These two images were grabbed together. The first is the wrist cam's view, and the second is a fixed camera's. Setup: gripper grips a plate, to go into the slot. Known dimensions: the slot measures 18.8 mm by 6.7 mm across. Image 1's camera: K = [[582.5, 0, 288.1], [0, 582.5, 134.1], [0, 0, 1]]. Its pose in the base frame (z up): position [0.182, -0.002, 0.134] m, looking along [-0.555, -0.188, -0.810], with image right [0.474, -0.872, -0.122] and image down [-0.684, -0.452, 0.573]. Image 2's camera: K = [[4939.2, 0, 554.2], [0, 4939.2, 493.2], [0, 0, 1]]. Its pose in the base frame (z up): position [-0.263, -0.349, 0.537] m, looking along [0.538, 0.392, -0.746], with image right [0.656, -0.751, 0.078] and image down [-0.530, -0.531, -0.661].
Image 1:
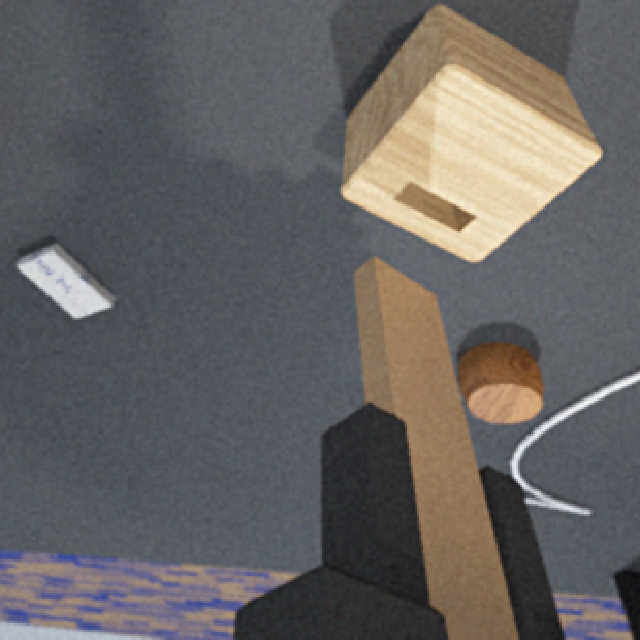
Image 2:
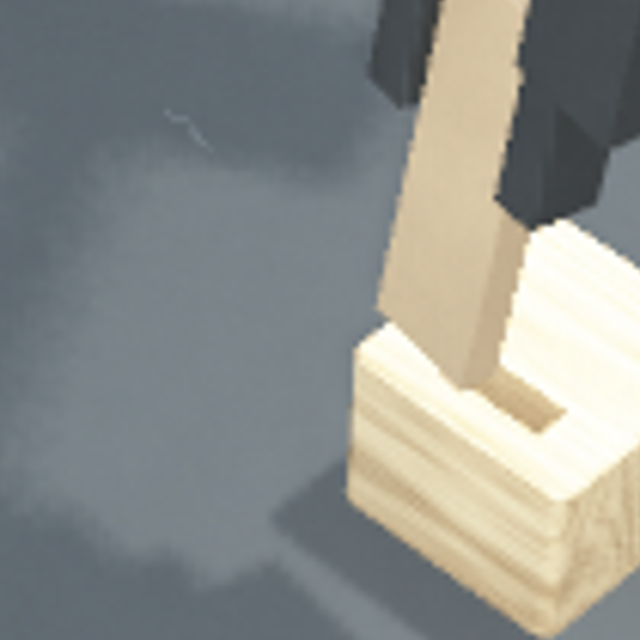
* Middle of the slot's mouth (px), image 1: [435, 207]
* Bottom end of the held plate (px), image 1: [395, 283]
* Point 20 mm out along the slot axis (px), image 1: [443, 274]
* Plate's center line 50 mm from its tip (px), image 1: [438, 538]
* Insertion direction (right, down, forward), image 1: [0.12, -0.57, 0.81]
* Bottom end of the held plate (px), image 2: [435, 343]
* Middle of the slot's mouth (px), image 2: [503, 389]
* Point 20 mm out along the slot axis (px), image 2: [513, 290]
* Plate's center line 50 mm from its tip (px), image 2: [498, 72]
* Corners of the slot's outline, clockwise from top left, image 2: [437, 366], [469, 341], [569, 411], [538, 436]
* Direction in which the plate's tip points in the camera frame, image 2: [-0.18, 0.68, 0.71]
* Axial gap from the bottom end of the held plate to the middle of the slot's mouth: 16 mm
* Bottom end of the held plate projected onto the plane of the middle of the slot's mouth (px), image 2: [428, 421]
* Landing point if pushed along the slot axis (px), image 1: [393, 232]
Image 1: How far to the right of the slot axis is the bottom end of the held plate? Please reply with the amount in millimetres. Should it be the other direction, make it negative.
-10
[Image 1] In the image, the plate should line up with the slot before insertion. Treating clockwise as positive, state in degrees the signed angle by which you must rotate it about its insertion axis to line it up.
-9°
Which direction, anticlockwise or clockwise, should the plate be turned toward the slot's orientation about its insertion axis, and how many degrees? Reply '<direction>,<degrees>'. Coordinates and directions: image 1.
anticlockwise,9
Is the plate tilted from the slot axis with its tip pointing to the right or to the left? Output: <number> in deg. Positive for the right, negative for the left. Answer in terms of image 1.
-6
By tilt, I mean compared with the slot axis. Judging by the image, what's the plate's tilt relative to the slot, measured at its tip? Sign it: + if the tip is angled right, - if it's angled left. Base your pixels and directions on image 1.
-6°
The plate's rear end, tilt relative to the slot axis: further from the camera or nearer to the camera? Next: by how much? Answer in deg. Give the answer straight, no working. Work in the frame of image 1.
Nearer, 2°
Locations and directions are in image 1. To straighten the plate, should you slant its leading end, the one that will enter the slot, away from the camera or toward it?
toward
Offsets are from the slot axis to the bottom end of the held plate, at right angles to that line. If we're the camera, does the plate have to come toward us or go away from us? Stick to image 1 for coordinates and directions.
toward us
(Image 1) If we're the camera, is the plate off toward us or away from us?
away from us
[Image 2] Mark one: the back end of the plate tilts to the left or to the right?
right
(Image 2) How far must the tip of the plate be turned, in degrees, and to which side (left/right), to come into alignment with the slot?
6 degrees, right
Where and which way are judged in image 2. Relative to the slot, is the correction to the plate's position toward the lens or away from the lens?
Away from the lens
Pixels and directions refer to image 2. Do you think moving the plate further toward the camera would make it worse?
Yes
